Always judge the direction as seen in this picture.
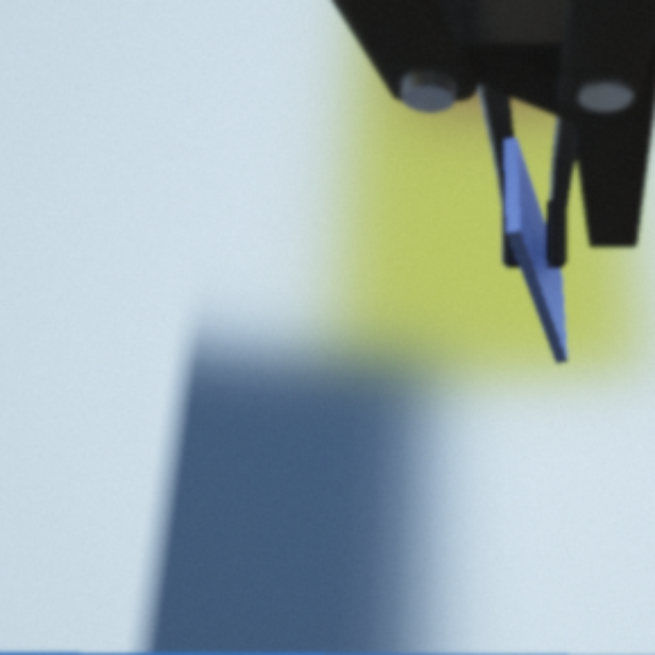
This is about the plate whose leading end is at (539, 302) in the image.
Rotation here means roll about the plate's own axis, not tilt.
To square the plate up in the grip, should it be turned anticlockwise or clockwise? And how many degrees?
clockwise, 17°
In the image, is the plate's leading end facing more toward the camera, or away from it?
toward
